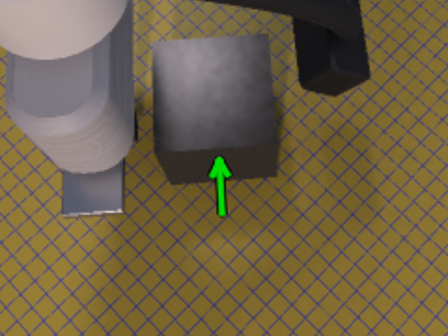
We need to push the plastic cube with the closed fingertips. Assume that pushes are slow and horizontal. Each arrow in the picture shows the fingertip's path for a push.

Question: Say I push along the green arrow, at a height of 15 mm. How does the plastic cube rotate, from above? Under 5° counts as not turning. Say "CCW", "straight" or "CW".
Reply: straight
